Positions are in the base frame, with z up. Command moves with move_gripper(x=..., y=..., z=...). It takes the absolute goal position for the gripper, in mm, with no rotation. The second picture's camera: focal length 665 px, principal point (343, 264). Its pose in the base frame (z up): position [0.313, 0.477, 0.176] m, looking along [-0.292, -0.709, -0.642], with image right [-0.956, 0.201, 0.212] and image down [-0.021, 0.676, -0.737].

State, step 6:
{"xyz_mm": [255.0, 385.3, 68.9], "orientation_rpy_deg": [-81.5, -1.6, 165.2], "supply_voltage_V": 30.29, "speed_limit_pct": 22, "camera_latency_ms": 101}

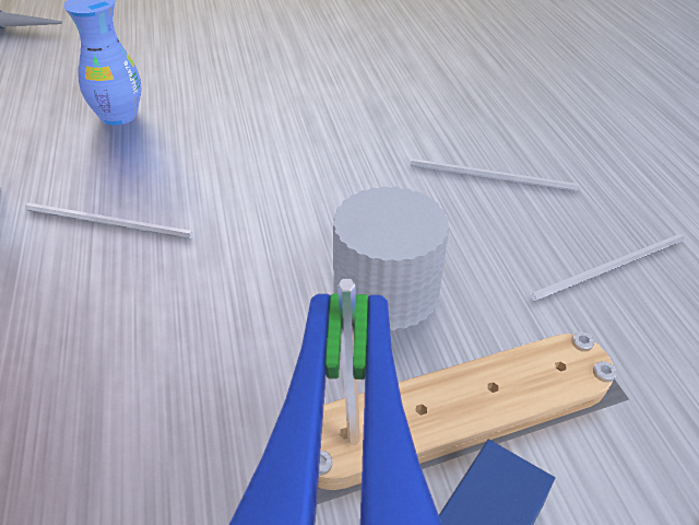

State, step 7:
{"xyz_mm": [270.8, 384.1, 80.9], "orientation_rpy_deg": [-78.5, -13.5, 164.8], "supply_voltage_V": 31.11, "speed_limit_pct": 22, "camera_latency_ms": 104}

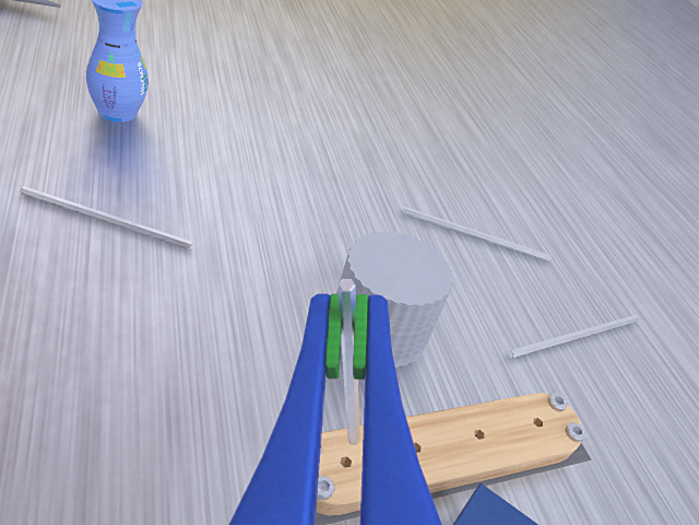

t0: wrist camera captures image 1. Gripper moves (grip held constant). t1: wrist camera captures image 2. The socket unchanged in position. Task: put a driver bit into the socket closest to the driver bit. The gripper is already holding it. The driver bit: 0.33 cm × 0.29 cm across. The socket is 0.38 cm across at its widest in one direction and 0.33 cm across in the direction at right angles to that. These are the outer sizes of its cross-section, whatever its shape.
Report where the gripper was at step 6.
[255.0, 385.3, 68.9]
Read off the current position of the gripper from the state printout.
[270.8, 384.1, 80.9]
